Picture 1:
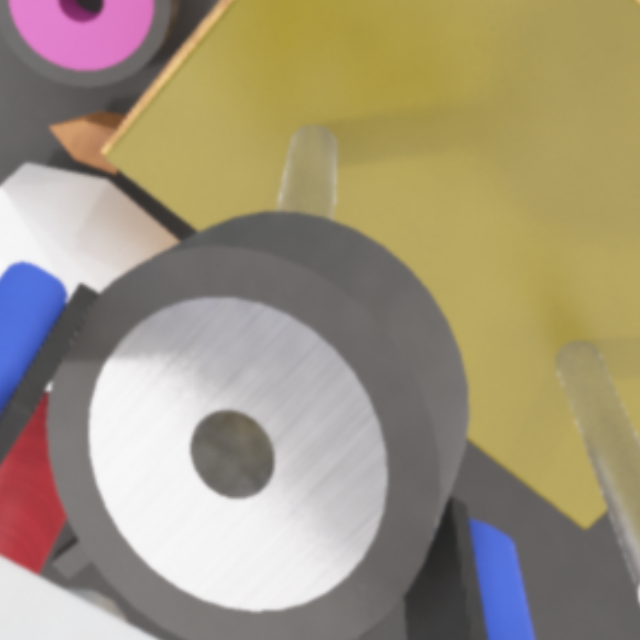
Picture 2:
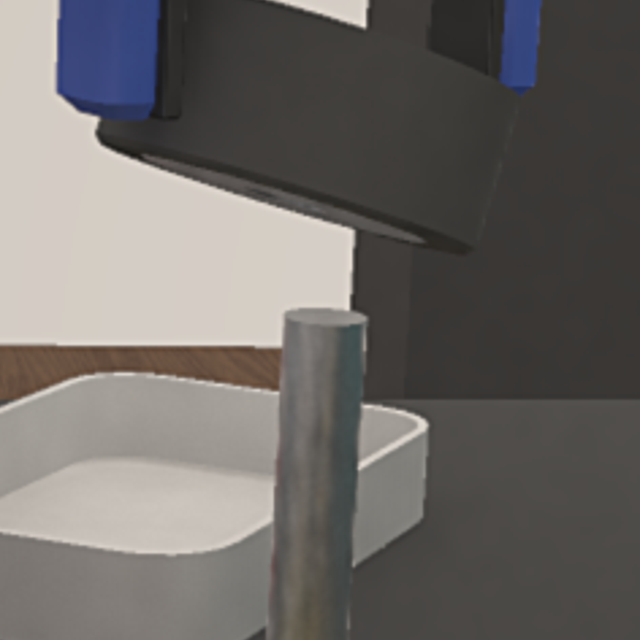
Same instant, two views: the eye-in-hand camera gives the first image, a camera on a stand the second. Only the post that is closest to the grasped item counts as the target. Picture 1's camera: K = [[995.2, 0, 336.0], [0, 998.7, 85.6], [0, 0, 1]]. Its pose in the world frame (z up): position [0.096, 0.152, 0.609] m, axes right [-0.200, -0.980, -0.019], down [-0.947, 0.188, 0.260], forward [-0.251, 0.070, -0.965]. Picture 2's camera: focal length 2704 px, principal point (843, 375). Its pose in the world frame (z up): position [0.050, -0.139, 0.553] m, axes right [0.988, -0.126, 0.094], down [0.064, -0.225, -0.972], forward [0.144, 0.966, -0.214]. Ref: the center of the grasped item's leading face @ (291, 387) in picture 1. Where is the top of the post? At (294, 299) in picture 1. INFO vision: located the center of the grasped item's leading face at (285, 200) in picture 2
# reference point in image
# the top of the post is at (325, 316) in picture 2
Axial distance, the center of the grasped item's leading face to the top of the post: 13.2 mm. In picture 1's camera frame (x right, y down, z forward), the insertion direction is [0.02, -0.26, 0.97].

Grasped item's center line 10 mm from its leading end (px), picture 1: (262, 420)
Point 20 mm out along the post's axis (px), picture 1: (284, 380)
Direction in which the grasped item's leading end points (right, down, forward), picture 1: [0.28, -0.08, 0.96]
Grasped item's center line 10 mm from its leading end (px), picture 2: (311, 117)
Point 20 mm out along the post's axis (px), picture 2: (334, 145)
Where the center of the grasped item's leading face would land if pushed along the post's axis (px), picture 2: (280, 312)
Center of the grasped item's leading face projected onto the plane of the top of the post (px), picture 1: (297, 334)

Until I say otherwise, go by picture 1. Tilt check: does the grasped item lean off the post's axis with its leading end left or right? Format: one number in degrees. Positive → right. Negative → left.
17

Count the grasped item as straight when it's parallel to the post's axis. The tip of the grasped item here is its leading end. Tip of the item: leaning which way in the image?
Right

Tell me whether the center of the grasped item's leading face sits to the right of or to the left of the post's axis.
Right

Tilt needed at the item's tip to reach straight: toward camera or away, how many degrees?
Toward, 8°

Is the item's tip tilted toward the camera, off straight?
No.

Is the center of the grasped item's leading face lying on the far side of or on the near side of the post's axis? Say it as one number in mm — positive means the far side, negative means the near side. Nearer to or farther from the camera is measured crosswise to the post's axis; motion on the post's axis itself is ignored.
5.2

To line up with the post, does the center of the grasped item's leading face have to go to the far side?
No

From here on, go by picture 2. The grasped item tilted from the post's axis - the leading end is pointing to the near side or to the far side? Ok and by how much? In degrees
13° to the near side

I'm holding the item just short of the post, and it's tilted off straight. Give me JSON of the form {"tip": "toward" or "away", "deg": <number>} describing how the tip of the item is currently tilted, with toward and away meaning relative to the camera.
{"tip": "toward", "deg": 13}
